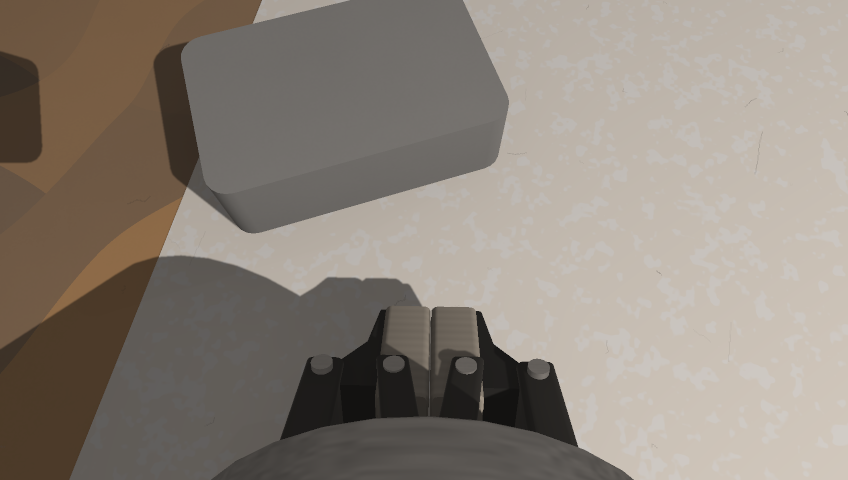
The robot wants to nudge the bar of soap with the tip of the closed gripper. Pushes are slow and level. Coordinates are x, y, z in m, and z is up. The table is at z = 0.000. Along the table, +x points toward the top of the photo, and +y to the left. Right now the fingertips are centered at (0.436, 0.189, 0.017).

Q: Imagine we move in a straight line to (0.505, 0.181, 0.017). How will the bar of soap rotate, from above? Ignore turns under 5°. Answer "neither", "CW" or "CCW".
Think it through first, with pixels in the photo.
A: The push goes from (430, 337) to (454, 111).
In the photo, it goes mostly up.
The center of mass is at (347, 104). Projected to the push's height, it's at (345, 95).
The push's line passes right of the center of mass.
Pushing up, right of the center of mass, turns it counterclockwise.
Answer: CCW

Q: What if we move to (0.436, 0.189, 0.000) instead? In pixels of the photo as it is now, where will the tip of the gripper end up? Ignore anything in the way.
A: (430, 351)

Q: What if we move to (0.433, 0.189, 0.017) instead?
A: (430, 347)

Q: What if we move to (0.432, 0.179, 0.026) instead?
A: (471, 345)

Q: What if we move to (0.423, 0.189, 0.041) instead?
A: (431, 372)
